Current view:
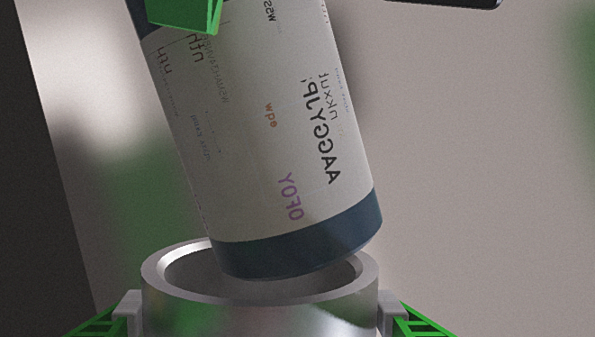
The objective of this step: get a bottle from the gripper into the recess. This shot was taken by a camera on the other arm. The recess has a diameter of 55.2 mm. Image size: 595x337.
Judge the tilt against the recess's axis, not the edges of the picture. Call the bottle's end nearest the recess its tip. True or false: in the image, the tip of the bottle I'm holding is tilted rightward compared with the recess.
True
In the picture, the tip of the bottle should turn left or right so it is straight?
left
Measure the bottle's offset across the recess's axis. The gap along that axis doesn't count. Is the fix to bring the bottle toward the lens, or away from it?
Away from the lens, 5.0 mm.
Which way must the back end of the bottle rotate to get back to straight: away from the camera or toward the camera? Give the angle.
Away from the camera, 4.5°
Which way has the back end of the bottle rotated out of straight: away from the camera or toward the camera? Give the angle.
Toward the camera, 4.5°
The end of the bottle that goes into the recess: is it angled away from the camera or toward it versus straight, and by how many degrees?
Away from the camera, 4.5°
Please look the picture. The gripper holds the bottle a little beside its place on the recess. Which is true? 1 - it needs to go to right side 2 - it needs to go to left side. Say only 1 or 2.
2
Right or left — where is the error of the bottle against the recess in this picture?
Right
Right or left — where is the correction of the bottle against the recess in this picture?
Left
